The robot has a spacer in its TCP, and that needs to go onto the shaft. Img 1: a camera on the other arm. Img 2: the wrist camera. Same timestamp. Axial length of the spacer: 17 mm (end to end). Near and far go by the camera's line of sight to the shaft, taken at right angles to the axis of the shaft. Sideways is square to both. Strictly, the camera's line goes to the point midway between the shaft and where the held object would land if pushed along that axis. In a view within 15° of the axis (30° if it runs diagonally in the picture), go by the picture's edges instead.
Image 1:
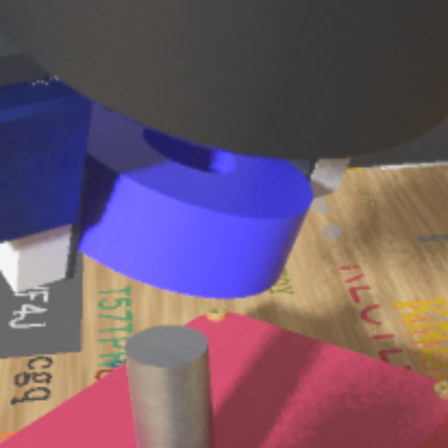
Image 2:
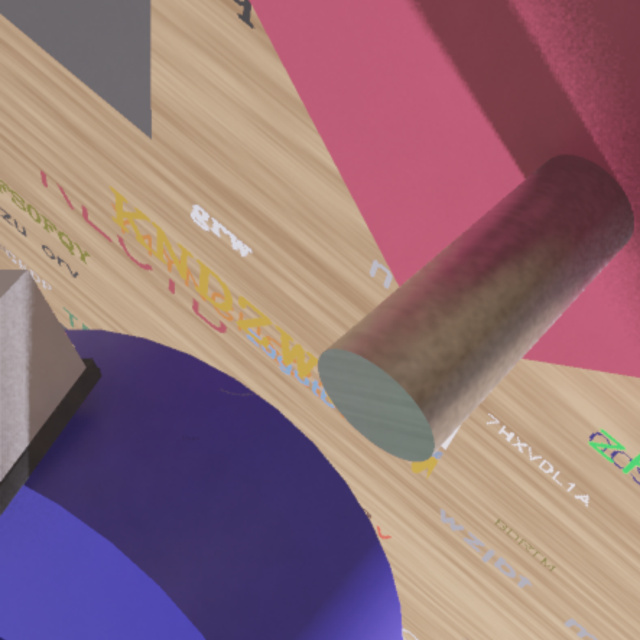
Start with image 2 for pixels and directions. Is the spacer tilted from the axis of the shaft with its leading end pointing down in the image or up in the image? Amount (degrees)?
down, 0.5 degrees

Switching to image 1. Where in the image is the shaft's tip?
(166, 345)

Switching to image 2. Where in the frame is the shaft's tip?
(375, 407)

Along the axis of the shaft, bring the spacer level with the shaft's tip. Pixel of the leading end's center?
(359, 385)

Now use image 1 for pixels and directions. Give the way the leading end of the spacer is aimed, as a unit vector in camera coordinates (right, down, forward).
[-0.37, 0.75, 0.55]

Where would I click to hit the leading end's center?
(163, 227)

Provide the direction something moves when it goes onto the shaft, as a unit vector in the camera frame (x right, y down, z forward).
[0.01, 0.81, 0.59]

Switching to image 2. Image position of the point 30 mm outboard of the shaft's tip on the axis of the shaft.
(141, 632)

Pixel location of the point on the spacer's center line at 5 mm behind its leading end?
(122, 602)

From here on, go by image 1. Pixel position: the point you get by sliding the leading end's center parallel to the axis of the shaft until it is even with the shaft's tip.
(174, 337)

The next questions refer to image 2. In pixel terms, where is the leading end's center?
(166, 563)

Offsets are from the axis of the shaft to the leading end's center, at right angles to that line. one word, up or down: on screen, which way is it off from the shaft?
up

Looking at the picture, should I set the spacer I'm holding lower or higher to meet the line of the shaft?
lower

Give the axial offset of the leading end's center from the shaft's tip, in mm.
25.1 mm

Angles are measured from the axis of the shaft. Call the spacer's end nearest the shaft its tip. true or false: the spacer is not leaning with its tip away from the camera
false

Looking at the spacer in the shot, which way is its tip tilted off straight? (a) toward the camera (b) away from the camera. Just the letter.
b

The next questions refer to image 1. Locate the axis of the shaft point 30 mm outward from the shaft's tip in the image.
(152, 210)
